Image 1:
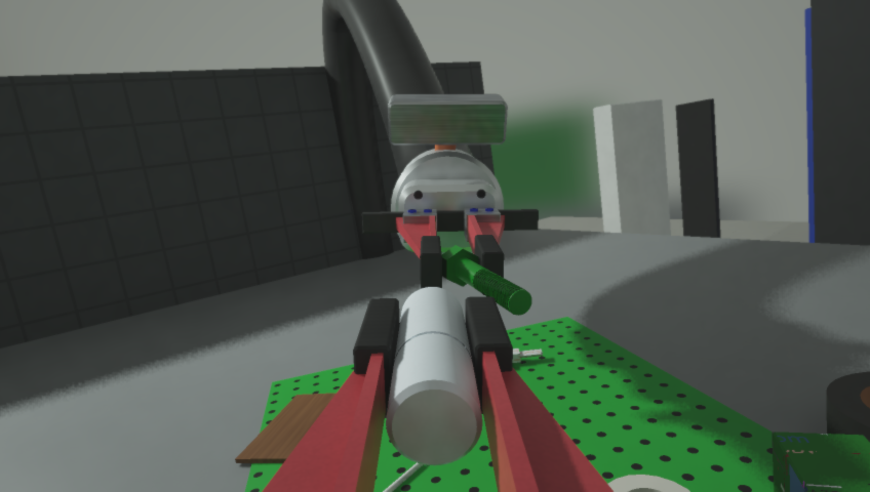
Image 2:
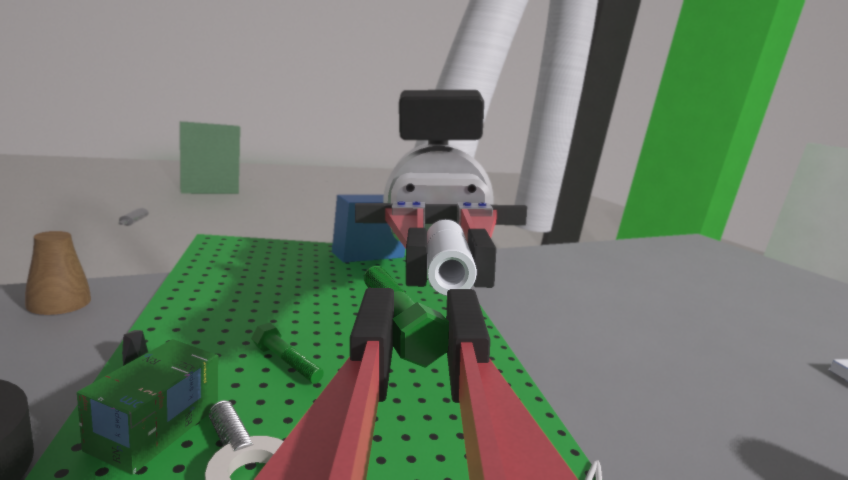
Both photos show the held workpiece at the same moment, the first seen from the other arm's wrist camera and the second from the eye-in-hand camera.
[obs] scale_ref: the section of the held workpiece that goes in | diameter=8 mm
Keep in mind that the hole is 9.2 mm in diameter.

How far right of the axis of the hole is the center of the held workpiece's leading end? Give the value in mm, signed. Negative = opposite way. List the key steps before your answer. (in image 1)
Tip at x=520, y=302, hole at x=432, y=315
Gap along the axis ≈ 6.9 mm
Pushed straight in, it lands at x=525, y=311
Its miss has a component of 91.1 px right
Scale that way ≈ 3.67 px/mm
Offset = 91.1 / 3.67 = 24.8 mm
Answer: 24.8
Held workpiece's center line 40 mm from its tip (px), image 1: x=464, y=268
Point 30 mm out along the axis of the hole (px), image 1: x=431, y=282
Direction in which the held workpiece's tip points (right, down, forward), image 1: [0.34, 0.20, -0.92]
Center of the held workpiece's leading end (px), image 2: x=375, y=276
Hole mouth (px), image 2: x=451, y=273
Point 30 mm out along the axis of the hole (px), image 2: x=458, y=306
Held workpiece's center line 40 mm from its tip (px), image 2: x=415, y=327
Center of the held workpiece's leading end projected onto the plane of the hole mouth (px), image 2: x=377, y=270
